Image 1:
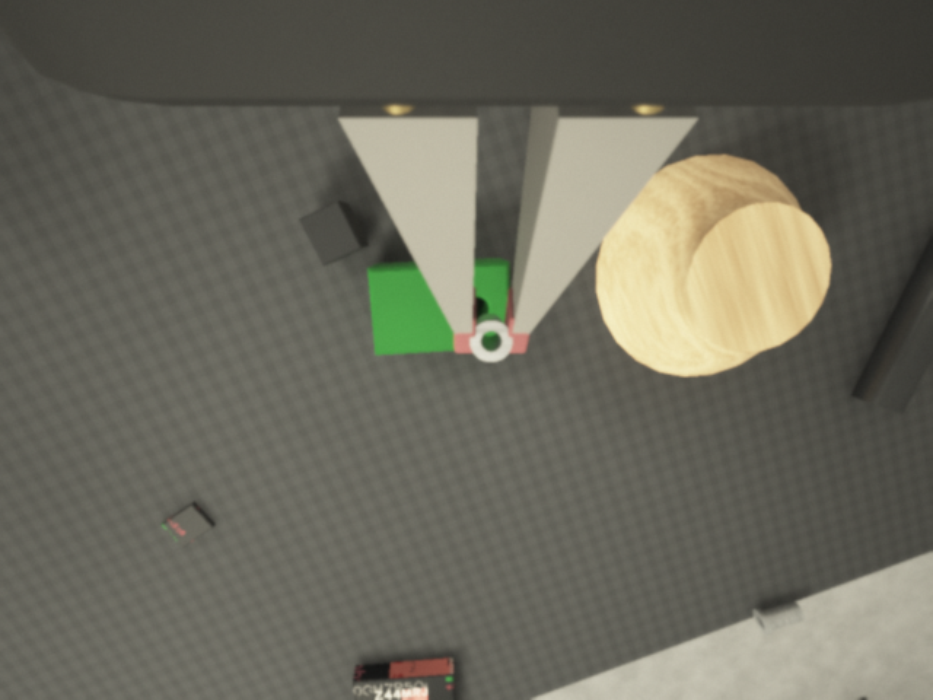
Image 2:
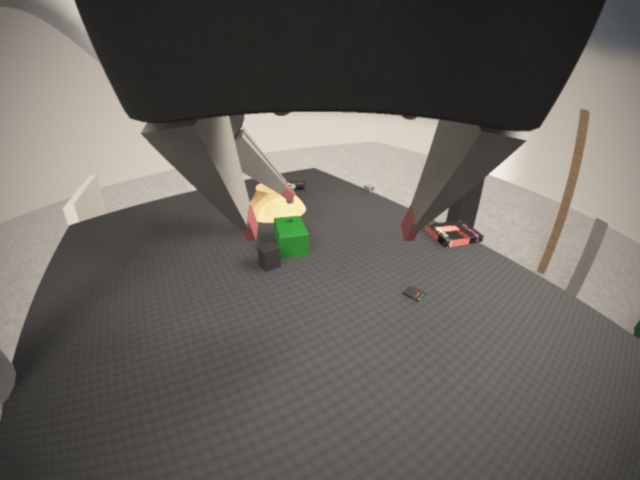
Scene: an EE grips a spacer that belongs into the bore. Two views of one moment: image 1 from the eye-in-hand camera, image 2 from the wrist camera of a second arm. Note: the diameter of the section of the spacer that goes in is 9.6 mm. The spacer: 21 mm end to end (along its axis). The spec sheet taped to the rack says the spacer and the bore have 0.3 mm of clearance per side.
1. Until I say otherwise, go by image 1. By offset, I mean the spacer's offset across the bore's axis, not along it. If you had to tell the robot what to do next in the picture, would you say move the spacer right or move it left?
I'd say move it left.

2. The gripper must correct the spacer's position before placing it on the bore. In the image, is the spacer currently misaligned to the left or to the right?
To the right

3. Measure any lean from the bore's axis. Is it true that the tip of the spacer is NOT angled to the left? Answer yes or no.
yes

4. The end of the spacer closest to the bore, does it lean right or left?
It leans right.

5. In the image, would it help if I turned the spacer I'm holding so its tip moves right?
No

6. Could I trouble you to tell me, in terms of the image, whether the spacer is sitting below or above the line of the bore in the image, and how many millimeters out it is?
Below, 2 mm

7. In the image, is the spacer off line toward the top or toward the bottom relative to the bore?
Toward the bottom
